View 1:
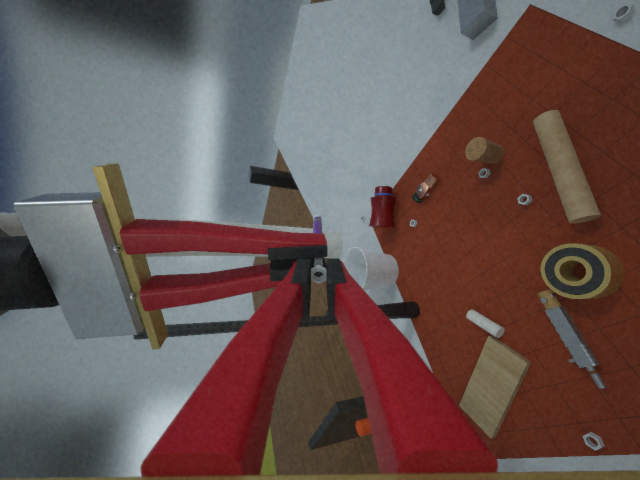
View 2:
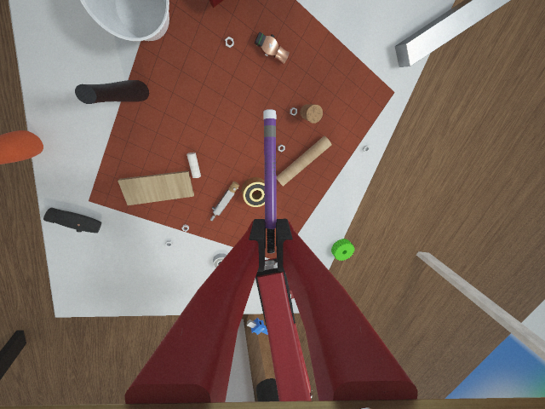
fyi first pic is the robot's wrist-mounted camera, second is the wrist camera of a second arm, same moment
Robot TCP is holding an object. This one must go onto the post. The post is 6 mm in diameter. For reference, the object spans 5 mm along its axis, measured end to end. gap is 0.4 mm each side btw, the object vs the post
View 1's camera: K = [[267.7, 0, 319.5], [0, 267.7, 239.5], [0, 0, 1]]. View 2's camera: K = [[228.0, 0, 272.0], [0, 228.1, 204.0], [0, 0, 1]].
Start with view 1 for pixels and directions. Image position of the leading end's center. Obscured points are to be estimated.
(318,272)
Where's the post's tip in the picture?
(318,265)
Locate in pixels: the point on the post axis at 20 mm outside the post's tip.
(318,281)
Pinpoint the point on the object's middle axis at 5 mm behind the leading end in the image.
(318,276)
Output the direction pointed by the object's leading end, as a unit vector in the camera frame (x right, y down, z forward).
[-0.02, -0.39, 0.92]
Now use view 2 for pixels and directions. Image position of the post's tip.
(270,252)
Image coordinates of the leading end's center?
(269,262)
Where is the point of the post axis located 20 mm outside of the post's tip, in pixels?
(271,278)
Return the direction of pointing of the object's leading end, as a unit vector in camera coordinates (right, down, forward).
[-0.01, -0.99, -0.13]
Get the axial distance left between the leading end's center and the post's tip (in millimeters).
8
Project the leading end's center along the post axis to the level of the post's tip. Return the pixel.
(269,252)
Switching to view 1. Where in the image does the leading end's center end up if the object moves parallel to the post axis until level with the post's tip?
(318,266)
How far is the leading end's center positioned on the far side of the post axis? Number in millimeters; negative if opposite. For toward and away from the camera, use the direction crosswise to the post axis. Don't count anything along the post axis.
1
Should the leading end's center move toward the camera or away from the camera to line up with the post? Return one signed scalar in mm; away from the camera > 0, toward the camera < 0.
-1
